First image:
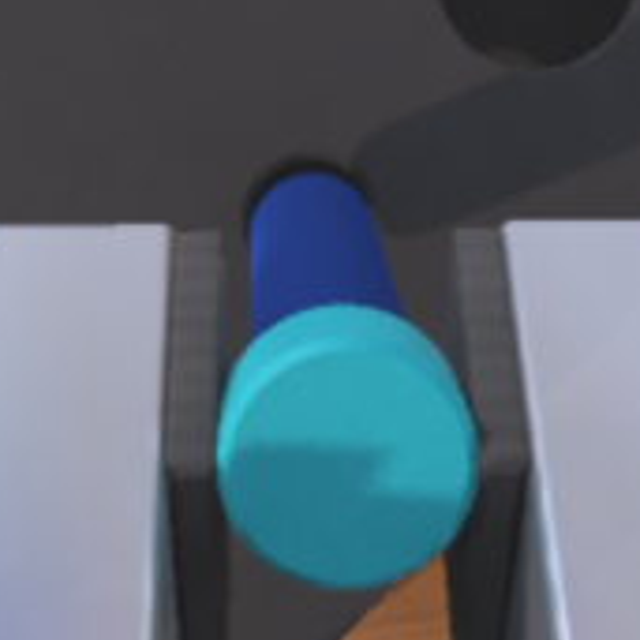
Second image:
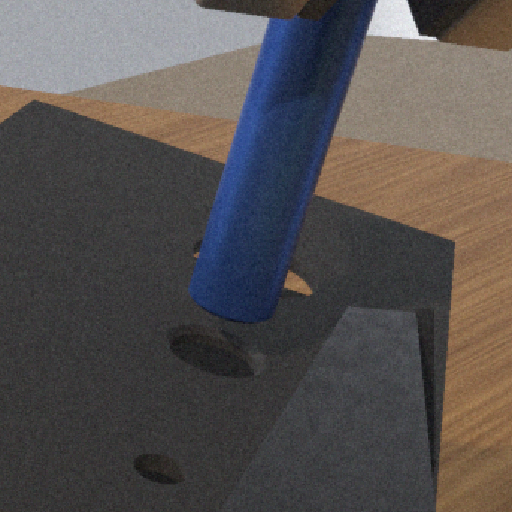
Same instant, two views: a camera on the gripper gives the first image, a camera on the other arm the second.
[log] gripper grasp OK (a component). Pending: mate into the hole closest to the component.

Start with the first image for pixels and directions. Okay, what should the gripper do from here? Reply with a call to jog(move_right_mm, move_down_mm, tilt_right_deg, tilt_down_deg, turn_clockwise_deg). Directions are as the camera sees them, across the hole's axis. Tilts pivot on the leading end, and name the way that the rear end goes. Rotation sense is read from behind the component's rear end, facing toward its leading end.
jog(0.0, 0.0, 0, 0, 0)
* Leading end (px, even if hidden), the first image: (312, 233)
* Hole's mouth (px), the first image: (310, 219)
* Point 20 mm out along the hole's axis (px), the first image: (320, 276)
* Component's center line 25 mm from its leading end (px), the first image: (325, 316)
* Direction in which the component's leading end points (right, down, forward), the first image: [-0.03, -0.14, 0.99]
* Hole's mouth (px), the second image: (215, 350)
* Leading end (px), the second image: (230, 304)
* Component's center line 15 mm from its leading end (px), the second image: (274, 162)
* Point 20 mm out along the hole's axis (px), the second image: (273, 164)
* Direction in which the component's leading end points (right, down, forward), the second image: [-0.30, 0.87, 0.40]
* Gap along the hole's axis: 5.2 mm
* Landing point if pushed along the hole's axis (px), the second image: (215, 350)
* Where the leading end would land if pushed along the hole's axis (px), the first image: (310, 219)
